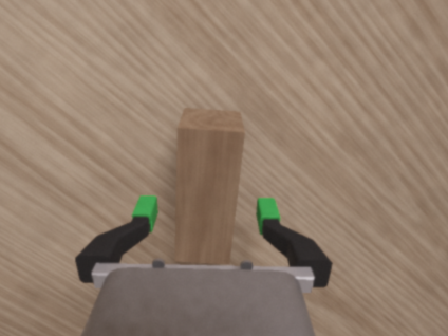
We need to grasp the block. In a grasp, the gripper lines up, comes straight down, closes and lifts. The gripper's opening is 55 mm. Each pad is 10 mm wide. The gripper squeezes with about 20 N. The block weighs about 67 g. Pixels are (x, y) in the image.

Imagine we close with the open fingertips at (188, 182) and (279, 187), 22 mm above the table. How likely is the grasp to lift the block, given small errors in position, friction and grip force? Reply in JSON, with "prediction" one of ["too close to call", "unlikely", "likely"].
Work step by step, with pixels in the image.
Way in: a finger hits the block at (184, 186).
Answer: {"prediction": "unlikely"}
